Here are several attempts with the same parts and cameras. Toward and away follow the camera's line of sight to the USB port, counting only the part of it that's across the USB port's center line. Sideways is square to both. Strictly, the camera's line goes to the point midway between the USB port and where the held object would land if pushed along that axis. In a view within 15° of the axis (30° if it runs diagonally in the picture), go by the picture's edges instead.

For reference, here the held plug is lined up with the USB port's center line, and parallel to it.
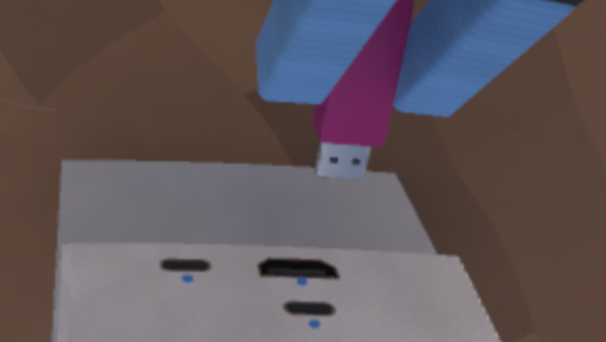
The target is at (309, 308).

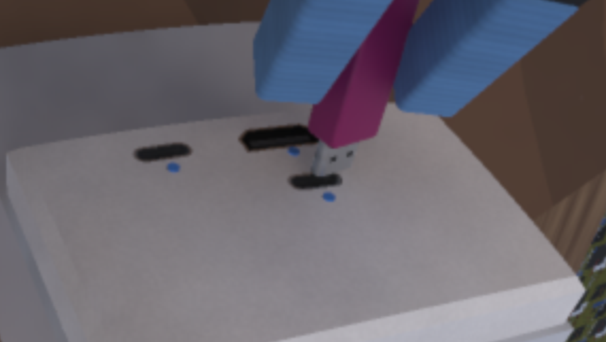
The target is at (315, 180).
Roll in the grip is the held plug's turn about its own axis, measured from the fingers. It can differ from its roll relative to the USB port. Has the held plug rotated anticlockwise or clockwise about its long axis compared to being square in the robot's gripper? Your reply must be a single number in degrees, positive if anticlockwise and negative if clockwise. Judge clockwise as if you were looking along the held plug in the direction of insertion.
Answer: +31.4

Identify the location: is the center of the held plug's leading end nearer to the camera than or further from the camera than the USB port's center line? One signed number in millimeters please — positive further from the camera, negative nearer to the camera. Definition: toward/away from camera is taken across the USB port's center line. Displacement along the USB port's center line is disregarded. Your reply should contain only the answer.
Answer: +2.4

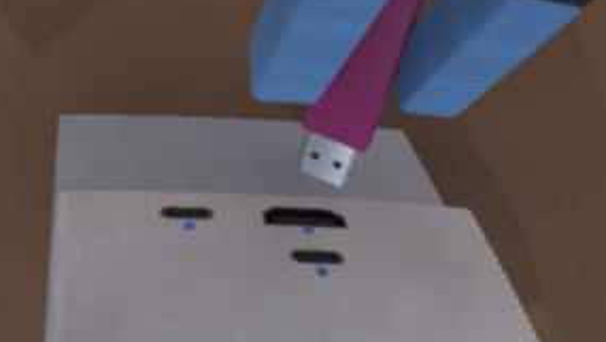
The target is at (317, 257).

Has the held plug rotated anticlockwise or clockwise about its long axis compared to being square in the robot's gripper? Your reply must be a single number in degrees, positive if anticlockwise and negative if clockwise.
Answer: -26.0

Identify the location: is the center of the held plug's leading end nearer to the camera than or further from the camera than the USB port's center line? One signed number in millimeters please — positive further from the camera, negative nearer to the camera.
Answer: -4.2

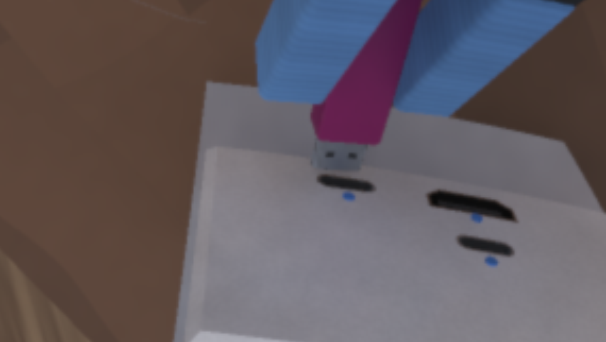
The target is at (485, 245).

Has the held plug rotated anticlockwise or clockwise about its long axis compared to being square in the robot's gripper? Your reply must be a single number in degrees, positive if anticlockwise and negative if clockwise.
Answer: 0.0

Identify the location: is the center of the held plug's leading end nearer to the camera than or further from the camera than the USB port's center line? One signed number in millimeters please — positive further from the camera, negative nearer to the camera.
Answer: +5.8
